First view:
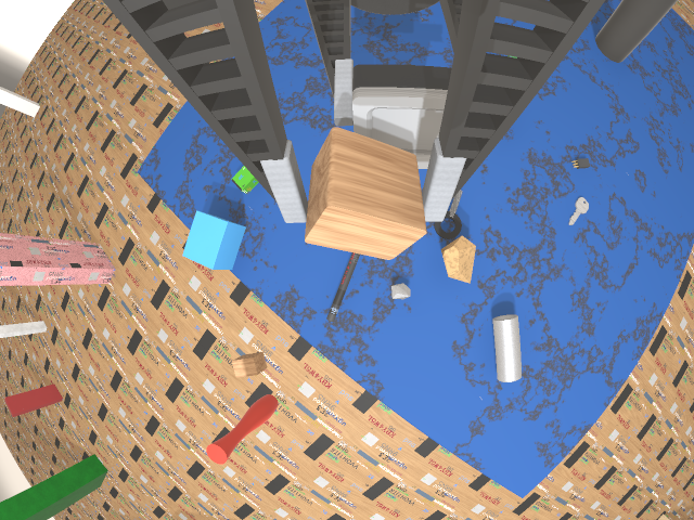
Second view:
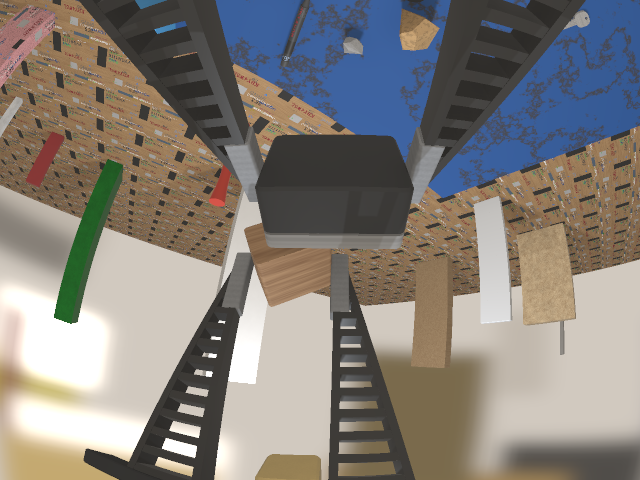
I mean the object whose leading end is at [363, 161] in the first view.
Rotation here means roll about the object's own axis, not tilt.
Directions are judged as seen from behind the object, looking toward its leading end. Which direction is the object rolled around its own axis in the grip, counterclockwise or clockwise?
clockwise
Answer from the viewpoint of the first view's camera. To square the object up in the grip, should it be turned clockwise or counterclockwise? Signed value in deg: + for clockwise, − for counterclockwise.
-26.5
